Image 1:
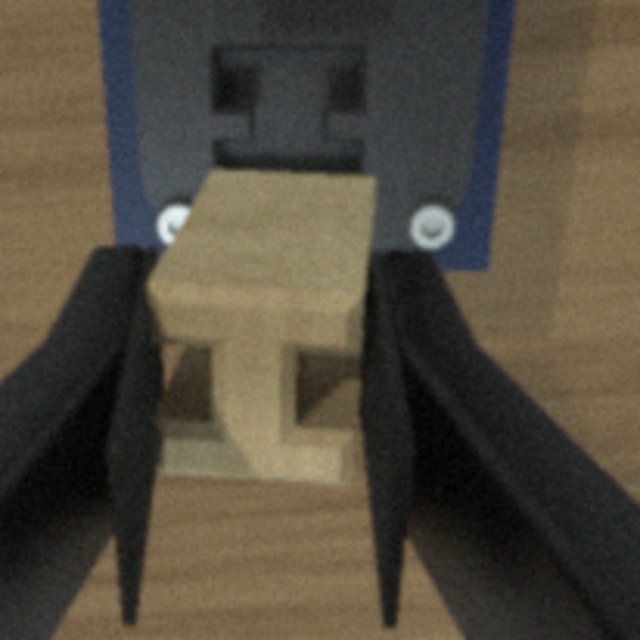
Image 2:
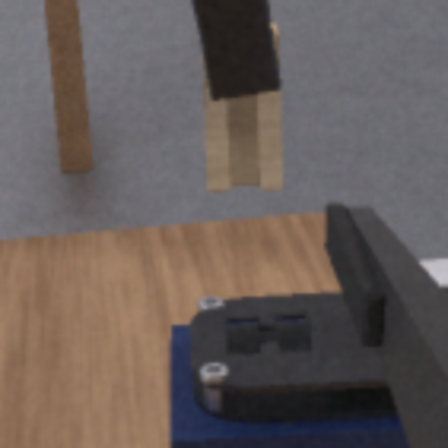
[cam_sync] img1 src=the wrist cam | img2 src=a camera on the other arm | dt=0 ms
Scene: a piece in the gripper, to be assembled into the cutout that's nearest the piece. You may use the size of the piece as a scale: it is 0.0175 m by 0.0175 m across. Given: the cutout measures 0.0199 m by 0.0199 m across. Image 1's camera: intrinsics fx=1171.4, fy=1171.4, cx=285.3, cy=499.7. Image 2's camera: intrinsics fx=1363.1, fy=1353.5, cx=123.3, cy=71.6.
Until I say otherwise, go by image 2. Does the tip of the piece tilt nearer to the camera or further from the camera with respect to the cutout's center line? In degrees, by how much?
Nearer, 6°
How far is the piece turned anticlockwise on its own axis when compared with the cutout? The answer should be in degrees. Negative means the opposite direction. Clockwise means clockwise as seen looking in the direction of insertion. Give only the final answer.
-1
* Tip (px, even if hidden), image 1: (292, 249)
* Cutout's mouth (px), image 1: (288, 126)
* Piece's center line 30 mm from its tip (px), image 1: (263, 354)
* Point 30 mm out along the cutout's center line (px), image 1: (291, 191)
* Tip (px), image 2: (244, 184)
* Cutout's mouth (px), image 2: (268, 332)
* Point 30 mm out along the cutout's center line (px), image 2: (261, 219)
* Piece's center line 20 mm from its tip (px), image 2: (241, 102)
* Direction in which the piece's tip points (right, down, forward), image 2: [0.05, 0.98, 0.17]
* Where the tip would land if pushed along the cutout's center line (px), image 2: (253, 333)
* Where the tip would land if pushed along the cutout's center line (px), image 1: (288, 153)
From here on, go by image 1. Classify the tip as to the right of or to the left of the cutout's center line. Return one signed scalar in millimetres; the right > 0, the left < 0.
0.0
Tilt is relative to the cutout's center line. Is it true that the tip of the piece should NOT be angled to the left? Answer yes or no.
no
